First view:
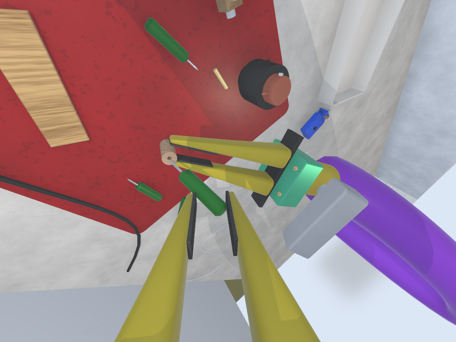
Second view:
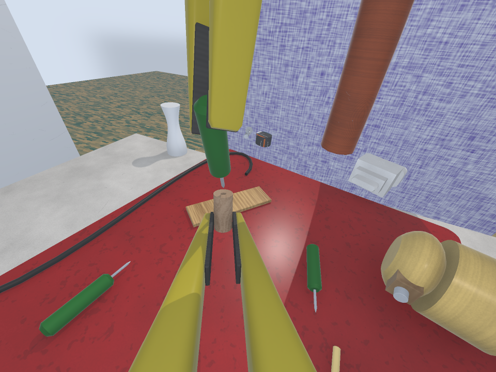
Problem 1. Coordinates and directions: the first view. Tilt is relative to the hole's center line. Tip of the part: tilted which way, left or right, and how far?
27° to the left
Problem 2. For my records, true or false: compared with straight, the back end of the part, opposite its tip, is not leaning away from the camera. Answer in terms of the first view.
False
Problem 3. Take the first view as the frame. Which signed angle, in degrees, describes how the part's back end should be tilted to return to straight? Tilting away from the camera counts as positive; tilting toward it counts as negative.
-20°
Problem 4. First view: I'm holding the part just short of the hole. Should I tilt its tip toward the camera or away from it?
Away from the camera.
